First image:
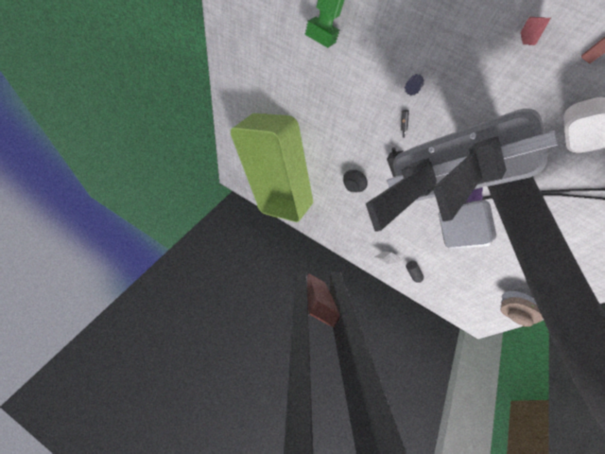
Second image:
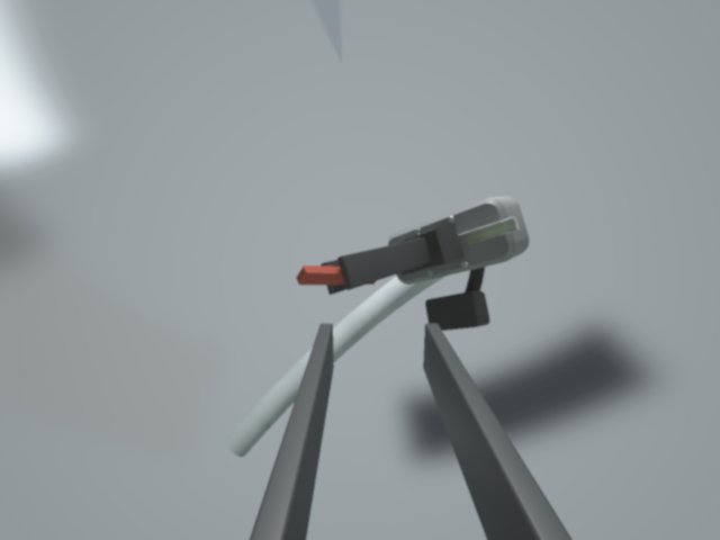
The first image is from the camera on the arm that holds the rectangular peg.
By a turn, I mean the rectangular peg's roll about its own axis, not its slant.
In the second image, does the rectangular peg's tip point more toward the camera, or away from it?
Toward
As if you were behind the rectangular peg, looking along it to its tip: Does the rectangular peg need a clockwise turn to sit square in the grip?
No
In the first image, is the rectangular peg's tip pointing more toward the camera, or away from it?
Away
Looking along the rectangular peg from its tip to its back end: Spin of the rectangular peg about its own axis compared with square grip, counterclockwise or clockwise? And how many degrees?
Counterclockwise, 29.6°
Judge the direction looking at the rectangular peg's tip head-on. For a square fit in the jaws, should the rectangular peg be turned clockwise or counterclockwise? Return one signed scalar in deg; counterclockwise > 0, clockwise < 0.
-29.6
